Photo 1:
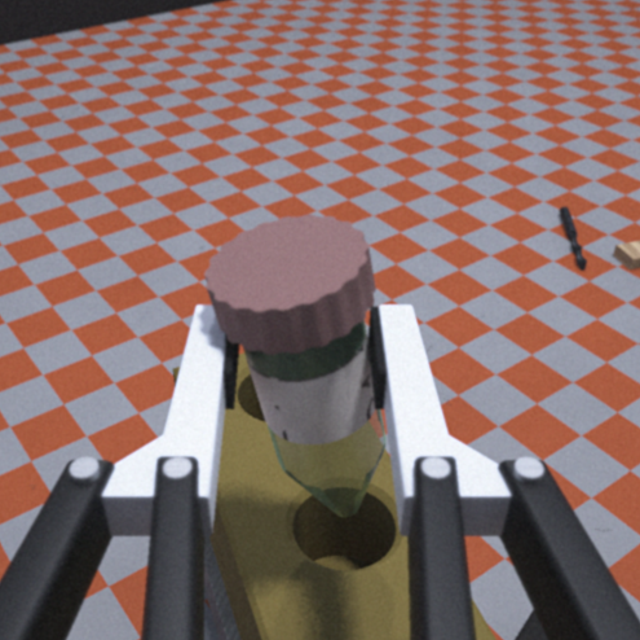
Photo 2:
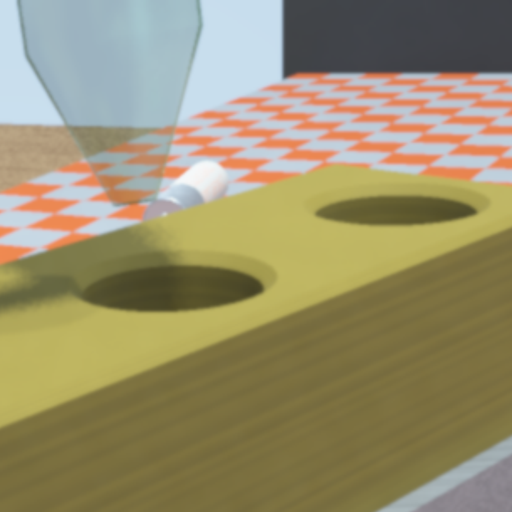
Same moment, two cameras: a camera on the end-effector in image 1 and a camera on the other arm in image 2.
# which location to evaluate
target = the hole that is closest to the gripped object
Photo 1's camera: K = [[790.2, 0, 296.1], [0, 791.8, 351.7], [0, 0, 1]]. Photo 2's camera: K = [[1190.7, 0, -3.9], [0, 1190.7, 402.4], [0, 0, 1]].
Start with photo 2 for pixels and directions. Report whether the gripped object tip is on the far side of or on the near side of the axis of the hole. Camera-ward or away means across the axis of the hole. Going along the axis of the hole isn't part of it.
near side
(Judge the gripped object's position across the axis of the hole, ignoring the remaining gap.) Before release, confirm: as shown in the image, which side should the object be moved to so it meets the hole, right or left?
Right
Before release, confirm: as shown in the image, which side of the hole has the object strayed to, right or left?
Left
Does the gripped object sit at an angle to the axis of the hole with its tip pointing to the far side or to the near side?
near side
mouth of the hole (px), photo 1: (344, 522)
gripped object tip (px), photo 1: (346, 506)
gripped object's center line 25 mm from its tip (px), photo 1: (330, 440)
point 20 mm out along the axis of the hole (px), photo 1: (347, 472)
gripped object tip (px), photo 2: (134, 202)
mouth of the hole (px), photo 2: (171, 279)
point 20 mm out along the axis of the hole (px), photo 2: (167, 151)
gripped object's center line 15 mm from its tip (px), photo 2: (121, 102)
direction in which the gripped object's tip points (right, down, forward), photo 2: [0.16, 0.97, 0.20]
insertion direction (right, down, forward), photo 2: [0.09, 0.92, 0.38]
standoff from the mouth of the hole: 13 mm
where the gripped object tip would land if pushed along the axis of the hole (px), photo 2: (138, 284)
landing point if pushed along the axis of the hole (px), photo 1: (344, 538)
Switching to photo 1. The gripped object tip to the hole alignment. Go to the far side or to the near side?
far side
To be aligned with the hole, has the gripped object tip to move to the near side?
no
